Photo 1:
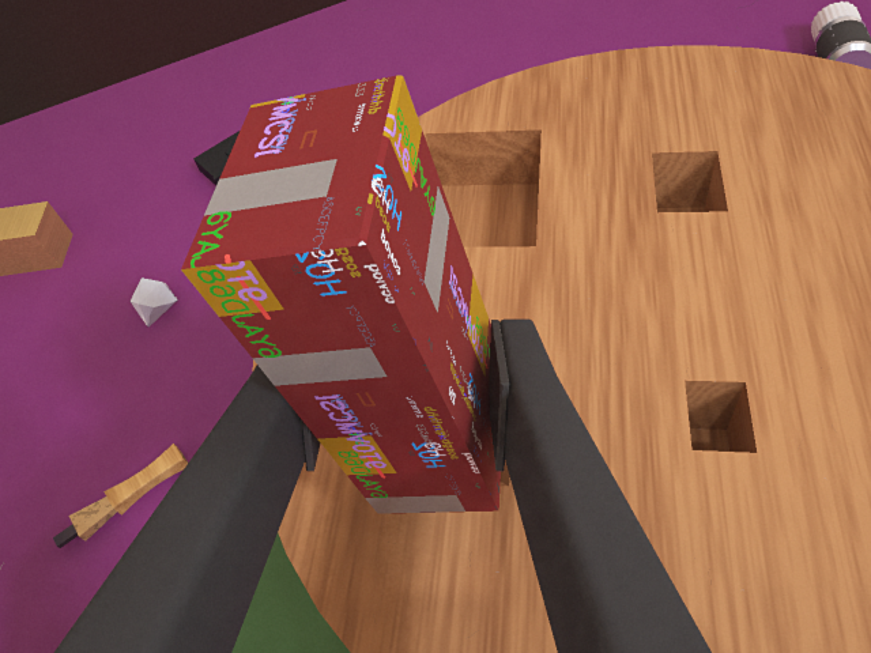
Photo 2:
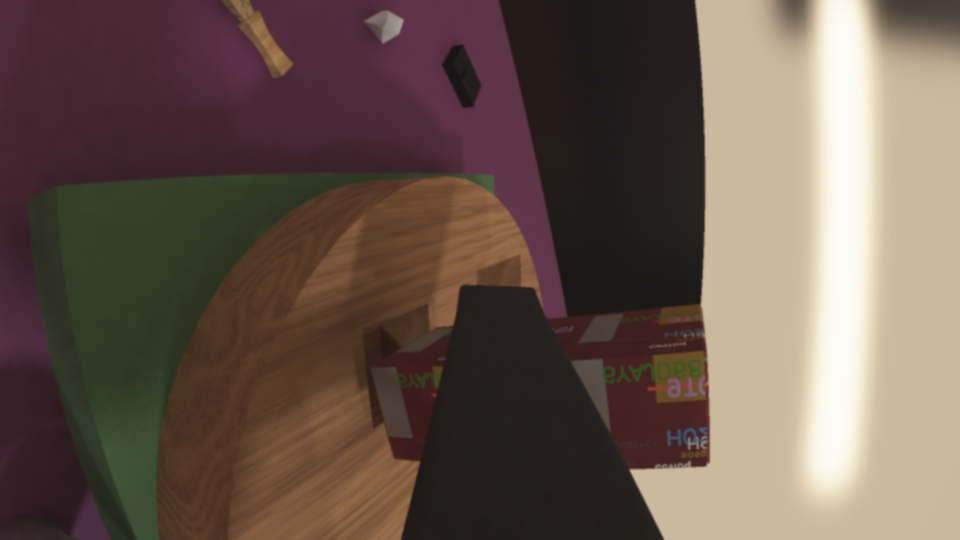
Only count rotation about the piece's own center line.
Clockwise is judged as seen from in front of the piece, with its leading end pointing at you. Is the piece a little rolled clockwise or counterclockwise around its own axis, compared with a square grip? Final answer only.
counterclockwise
